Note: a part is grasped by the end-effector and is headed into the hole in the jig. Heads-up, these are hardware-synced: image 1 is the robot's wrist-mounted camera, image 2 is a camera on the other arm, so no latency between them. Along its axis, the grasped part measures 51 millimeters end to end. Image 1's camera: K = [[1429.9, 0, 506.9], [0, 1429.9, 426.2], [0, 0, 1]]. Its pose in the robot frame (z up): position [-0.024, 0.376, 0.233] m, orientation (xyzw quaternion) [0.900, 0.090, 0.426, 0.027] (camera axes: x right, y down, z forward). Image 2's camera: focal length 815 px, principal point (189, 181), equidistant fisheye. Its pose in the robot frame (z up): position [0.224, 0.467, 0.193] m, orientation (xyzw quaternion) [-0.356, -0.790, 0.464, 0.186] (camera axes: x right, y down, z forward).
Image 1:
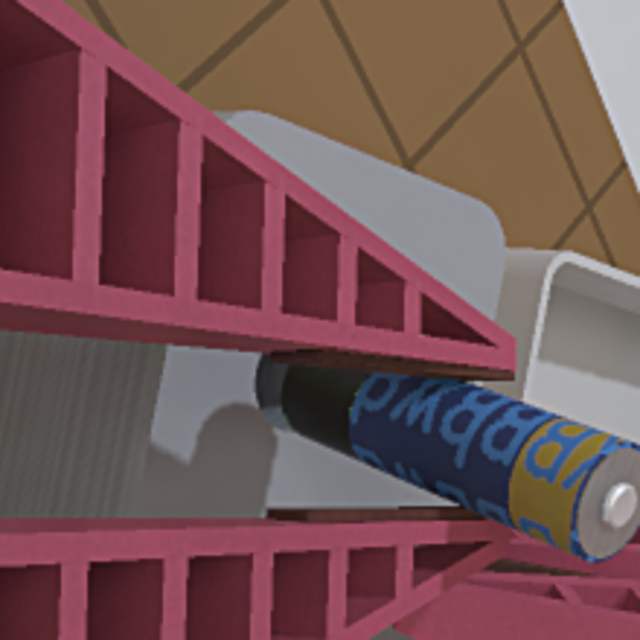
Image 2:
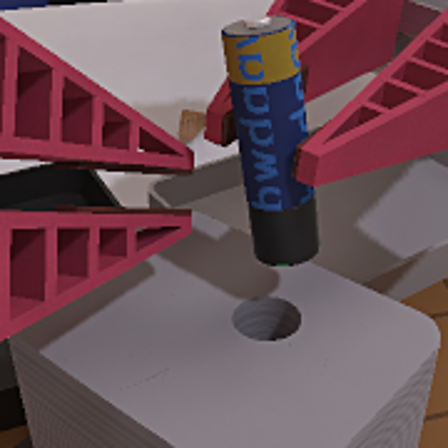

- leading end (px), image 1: (321, 386)
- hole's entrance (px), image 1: (296, 379)
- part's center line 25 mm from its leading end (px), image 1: (455, 439)
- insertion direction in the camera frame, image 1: [-0.76, -0.13, 0.64]
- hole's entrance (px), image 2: (266, 318)
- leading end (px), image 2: (287, 250)
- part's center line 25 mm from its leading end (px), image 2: (273, 144)
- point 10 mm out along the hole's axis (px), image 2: (267, 281)
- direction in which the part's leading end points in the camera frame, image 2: [0.16, 0.90, 0.41]
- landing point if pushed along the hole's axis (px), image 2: (285, 300)
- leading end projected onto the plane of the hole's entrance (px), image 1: (254, 375)
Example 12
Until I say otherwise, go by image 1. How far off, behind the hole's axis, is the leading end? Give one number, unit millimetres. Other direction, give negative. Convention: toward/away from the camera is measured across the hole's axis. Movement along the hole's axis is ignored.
-7.7
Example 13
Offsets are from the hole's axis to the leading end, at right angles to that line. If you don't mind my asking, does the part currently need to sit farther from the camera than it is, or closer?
farther
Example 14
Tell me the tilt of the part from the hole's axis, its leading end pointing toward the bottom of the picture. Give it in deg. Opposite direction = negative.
-9
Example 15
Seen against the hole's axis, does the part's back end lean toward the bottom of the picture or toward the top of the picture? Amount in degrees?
down, 9°
